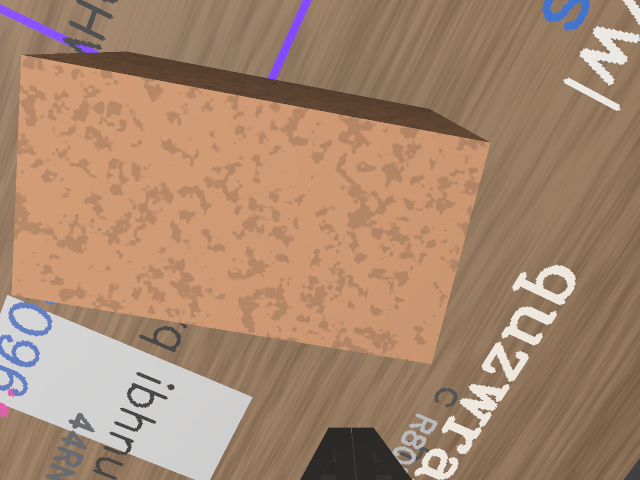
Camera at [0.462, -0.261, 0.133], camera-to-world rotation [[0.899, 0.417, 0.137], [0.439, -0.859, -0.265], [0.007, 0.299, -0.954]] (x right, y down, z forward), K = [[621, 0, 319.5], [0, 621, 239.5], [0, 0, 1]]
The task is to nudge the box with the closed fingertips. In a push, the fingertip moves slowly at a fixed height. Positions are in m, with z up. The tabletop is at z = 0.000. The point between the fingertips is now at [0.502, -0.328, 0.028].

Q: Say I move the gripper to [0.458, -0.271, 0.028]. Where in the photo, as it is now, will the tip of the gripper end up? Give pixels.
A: [266, 91]

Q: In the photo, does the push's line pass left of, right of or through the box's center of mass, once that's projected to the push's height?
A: Right of it

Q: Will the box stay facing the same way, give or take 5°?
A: No

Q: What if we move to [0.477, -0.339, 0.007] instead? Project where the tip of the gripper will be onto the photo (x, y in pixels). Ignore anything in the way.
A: [226, 392]

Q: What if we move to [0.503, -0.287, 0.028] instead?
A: [459, 284]
